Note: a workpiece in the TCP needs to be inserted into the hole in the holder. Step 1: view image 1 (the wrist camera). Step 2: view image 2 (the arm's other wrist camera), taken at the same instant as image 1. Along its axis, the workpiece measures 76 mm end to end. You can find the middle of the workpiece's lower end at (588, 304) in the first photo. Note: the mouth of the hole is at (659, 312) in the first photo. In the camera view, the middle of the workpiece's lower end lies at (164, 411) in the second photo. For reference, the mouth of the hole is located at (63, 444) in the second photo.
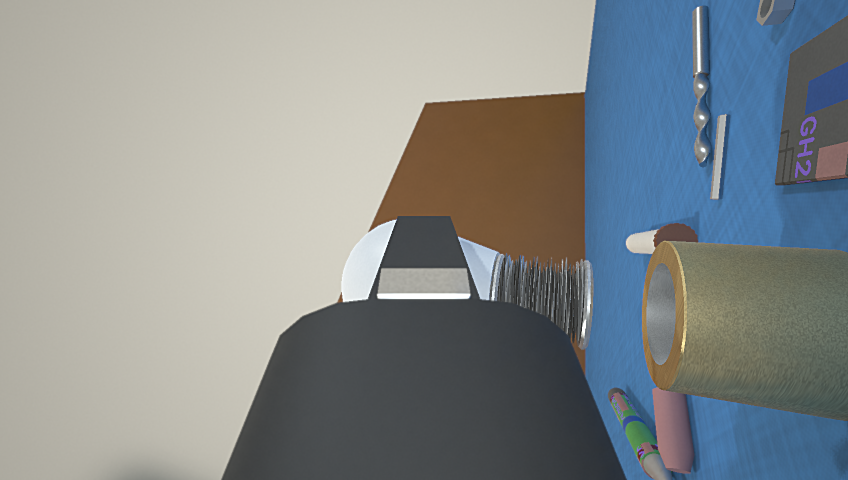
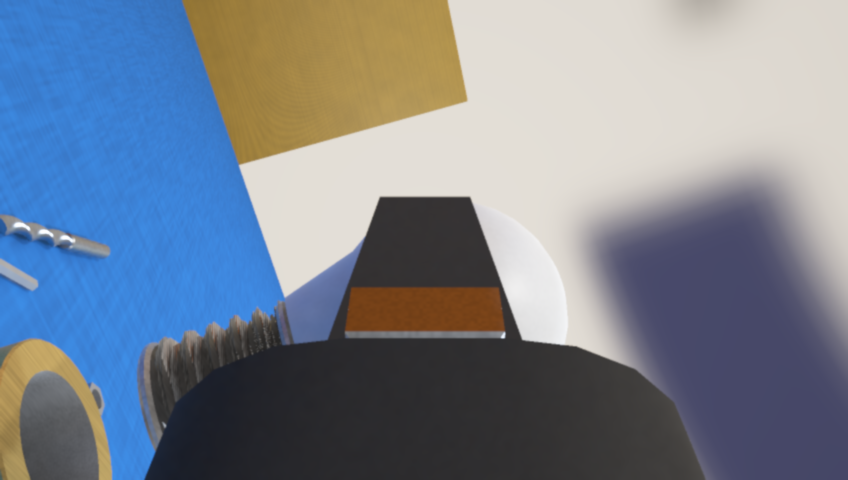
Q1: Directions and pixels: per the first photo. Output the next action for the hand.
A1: It's lined up and straight, so push it straight in.
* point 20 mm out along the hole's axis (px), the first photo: (578, 304)
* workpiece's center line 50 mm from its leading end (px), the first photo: (422, 286)
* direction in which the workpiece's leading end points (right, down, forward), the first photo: [0.94, 0.06, -0.33]
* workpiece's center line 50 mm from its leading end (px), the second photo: (428, 322)
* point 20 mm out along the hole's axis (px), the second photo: (178, 406)
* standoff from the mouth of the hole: 17.4 mm
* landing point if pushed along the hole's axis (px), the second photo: (63, 445)
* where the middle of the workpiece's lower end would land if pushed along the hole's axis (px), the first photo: (659, 312)
